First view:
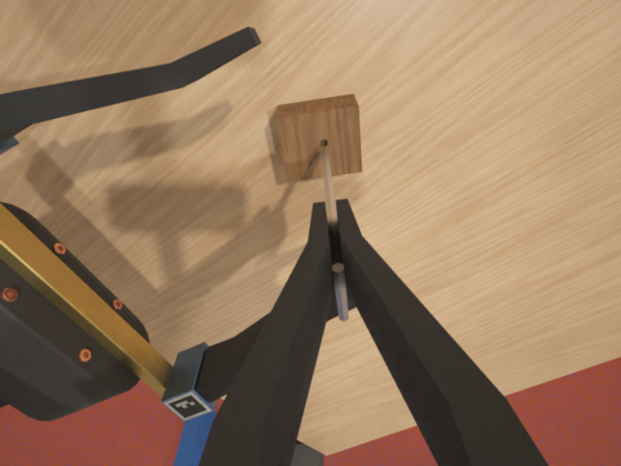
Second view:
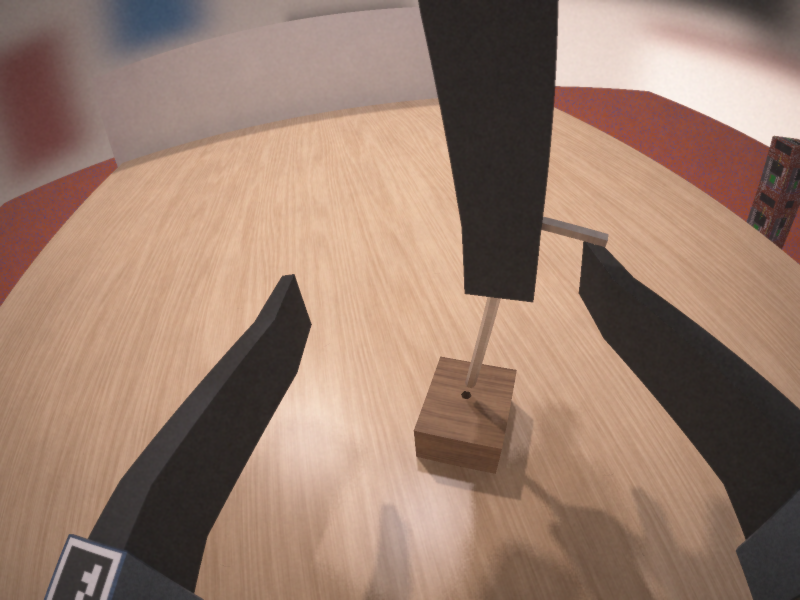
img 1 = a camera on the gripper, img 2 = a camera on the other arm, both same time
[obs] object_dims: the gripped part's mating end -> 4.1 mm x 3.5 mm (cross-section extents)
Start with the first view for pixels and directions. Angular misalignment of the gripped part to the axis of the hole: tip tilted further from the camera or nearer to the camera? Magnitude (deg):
7.3° nearer

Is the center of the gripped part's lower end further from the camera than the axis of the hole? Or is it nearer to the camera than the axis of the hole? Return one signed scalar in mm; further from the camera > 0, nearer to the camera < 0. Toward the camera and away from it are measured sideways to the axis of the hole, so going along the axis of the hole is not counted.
1

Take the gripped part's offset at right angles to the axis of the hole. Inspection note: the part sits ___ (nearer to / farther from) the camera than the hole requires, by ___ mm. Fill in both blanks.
Farther from, 1 mm

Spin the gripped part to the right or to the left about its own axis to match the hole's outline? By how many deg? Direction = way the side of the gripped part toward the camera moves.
Hard to tell from this view: probably between 12.0° left and 15.0° right. A closer look or another angle would help.
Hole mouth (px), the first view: (323, 143)
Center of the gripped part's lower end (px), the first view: (324, 151)
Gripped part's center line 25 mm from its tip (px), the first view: (328, 183)
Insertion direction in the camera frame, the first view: [0.00, -0.60, 0.80]
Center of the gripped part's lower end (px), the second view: (470, 384)
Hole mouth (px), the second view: (466, 395)
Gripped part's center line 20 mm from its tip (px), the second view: (480, 349)
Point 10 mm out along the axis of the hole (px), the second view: (467, 379)
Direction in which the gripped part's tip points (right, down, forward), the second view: [-0.06, 0.74, 0.67]
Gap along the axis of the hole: 7 mm
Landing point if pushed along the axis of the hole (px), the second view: (469, 395)
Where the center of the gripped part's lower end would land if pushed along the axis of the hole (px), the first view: (324, 145)

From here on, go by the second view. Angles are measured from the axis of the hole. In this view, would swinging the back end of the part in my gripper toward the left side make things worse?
No
